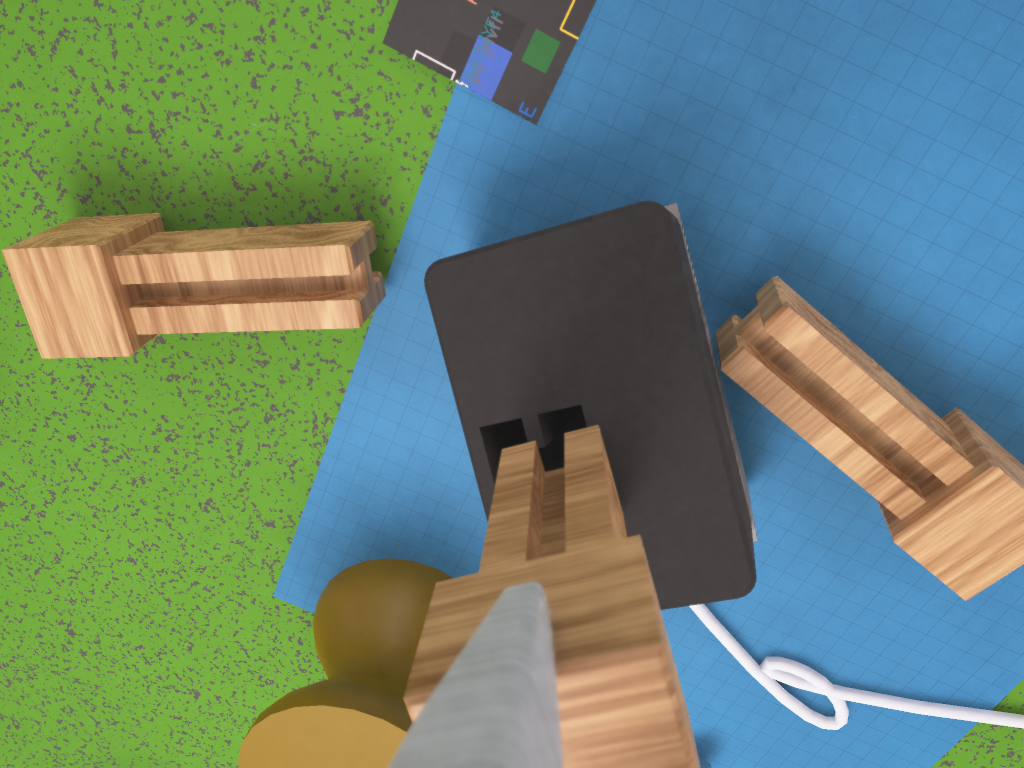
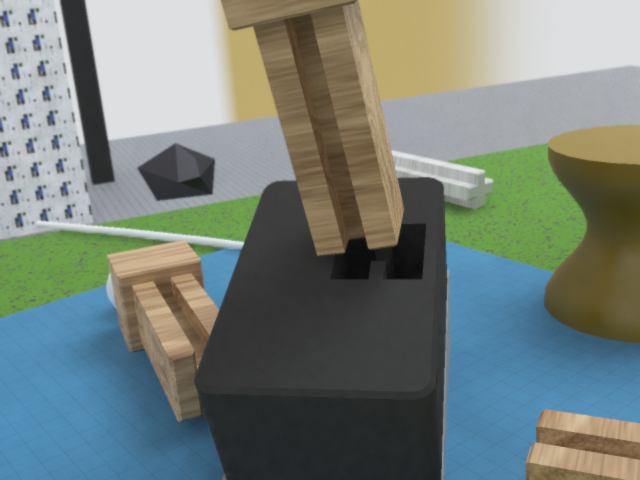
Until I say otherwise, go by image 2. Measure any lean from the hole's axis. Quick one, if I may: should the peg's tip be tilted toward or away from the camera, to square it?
Away

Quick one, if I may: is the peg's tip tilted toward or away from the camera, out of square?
Toward

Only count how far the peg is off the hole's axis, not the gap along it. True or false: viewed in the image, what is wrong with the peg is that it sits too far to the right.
False

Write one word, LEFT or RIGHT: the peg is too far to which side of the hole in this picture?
LEFT

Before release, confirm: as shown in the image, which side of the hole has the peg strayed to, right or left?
Left

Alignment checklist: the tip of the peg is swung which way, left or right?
right

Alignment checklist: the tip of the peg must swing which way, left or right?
left

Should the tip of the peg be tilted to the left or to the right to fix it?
The tip should be tilted to the left.

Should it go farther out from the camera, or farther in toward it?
Farther in toward the camera, 4.7 mm.

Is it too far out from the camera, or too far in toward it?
Too far out from the camera, 4.7 mm.

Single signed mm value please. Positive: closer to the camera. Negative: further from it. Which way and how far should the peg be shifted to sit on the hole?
4.7
